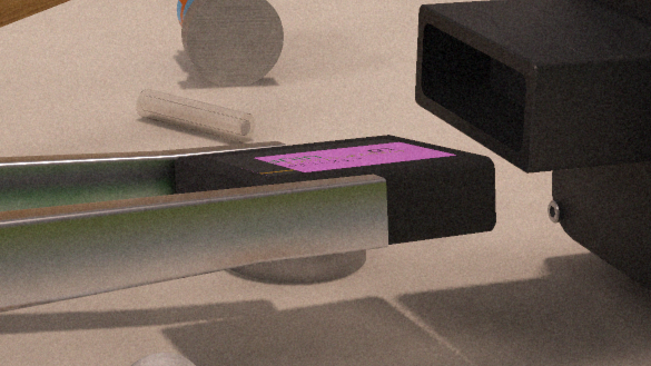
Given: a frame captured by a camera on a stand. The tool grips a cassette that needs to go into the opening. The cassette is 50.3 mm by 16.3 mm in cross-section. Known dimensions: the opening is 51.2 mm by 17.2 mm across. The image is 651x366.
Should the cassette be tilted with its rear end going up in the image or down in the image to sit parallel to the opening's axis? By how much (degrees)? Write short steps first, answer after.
Leading end at [440, 180]
10 mm back along its center line: [401, 185]
If it were straight, that would be at [399, 184]
The difference has a component of 0.7 px down in the image
At about 4.47 px/mm, that's 0.7 / 4.47 = 0.2 mm
Its rear end leans asin(0.2 / 10) = 1° that way, so its leading end points up in the image
So: Up, 1°
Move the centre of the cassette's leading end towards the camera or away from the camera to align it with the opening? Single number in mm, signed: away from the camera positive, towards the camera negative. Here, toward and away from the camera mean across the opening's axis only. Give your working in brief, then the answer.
Leading end at [440, 180], opening at [470, 85]
Gap along the axis ≈ 4.7 mm
Pushed straight in, it lands at [459, 178]
Its miss has a component of 19.4 px away from the camera
Scale that way ≈ 1.94 px/mm
Offset = 19.4 / 1.94 = 10.0 mm
So: -10.0
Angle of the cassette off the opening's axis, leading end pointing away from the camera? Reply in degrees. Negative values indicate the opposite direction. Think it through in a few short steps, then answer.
If it were straight, the cassette would be seen about 65° from end-on
It's seen about 61° from end-on
Its rear end leans 65 - 61 = 4° towards the camera, so its leading end points away from the camera
So: 4
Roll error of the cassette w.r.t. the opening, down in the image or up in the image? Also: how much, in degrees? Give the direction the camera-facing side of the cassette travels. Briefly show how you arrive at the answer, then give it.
Across its leading end, its midline runs from [439, 148] to [441, 212]
Matched to the opening, that would run from [442, 149] to [438, 211]
So it's rolled about 10° up in the image
So: Up, 10°
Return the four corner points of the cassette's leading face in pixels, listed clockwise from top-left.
[389, 137], [494, 160], [496, 227], [391, 198]
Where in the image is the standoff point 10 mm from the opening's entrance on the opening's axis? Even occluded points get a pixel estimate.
[429, 88]
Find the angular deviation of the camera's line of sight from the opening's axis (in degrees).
64°
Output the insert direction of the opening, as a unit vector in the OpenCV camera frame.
[0.92, -0.10, 0.37]
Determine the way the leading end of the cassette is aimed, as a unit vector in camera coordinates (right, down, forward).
[0.90, -0.12, 0.43]
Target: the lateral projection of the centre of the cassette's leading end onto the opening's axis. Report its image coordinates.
[451, 86]
